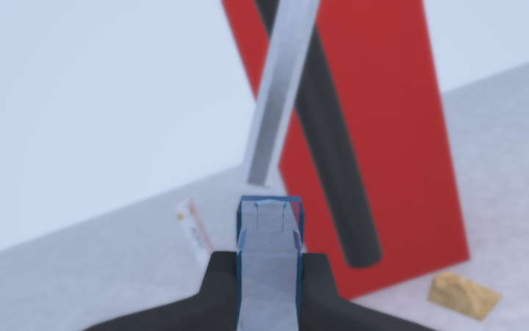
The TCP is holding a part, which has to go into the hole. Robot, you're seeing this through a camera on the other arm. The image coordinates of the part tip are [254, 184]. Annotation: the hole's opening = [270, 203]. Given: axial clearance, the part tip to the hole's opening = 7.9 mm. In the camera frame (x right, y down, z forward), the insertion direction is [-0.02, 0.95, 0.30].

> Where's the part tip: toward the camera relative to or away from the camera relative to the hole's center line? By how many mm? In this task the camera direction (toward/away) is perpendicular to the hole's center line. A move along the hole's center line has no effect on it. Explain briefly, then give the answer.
Tip at [254, 184], hole at [270, 203]
Gap along the axis ≈ 7.9 mm
Pushed straight in, it lands at [254, 238]
Its miss has a component of 34.1 px toward the camera
Scale that way ≈ 1.73 px/mm
Offset = 34.1 / 1.73 = 19.7 mm
Answer: Toward, 19.7 mm
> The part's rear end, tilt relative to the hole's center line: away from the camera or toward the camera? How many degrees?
Away, 4°
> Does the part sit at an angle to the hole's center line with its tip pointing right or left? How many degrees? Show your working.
Tip at [254, 184]
20 mm back along its center line: [291, 35]
If it were straight, that would be at [256, 27]
The difference has a component of 35.4 px right
At about 7.86 px/mm, that's 35.4 / 7.86 = 4.5 mm
Its rear end leans asin(4.5 / 20) = 13° that way, so its tip points left
Answer: Left, 13°
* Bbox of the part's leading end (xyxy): [238, 180, 270, 189]
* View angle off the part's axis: 82°
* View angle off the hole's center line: 75°
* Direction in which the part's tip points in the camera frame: [-0.24, 0.95, 0.21]
